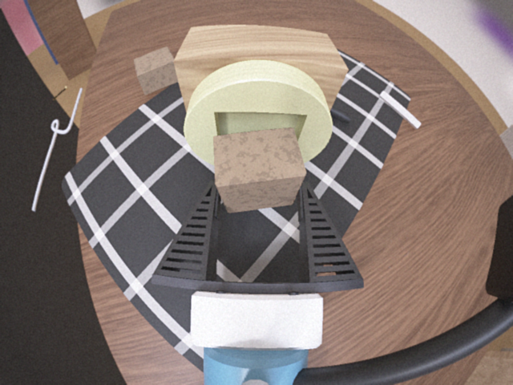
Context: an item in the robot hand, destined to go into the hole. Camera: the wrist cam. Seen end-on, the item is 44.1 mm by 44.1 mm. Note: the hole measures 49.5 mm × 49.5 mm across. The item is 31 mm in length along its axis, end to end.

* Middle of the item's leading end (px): (254, 152)
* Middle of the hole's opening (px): (258, 140)
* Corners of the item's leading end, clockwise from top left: (215, 135), (291, 127), (283, 165), (225, 172)
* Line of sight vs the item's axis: 56.8 degrees
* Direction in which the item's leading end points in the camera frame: [-0.14, -0.91, 0.38]
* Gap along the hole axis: 4.1 mm
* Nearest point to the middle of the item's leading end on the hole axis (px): (258, 145)
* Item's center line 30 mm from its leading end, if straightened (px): (255, 196)
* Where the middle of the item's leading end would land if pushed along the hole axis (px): (254, 146)
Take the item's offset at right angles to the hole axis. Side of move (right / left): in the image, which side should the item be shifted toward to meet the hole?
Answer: Right
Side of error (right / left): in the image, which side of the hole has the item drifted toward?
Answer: Left
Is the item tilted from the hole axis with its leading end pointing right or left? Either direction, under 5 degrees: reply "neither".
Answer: Left
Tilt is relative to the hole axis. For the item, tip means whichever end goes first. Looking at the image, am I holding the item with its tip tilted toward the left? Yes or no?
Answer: Yes
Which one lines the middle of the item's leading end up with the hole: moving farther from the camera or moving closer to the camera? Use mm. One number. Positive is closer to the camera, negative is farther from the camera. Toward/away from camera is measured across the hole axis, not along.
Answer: 6.6
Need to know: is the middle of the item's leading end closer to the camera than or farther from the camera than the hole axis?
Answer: Farther
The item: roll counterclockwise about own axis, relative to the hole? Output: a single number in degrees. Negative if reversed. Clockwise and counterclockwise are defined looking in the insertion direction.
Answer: 3.8
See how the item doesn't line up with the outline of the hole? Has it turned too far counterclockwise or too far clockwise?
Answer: counterclockwise
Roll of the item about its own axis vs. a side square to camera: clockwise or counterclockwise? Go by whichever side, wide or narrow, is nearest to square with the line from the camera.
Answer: Clockwise
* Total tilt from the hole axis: 6.6 degrees
